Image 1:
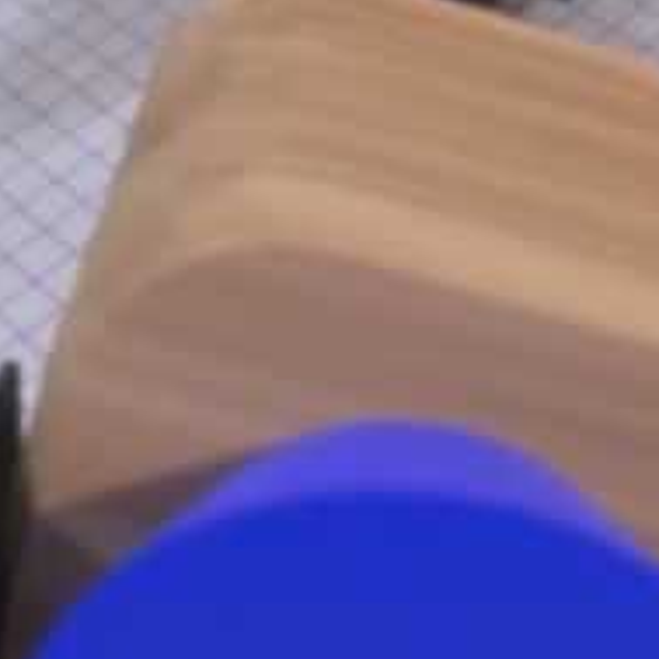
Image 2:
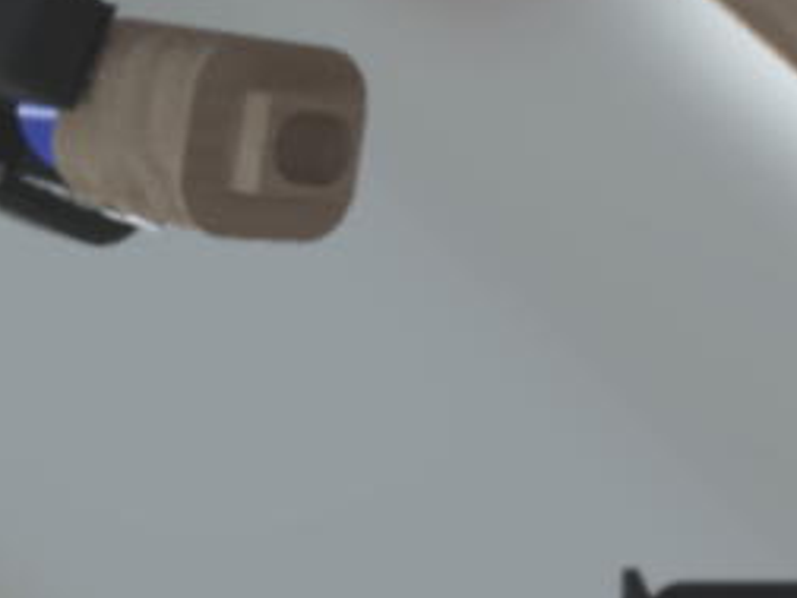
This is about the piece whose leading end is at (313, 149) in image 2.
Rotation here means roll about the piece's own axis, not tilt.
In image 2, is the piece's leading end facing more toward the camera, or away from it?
Toward
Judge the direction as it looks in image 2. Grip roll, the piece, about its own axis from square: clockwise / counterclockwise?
Counterclockwise
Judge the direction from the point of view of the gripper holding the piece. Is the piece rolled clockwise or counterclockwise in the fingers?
Clockwise
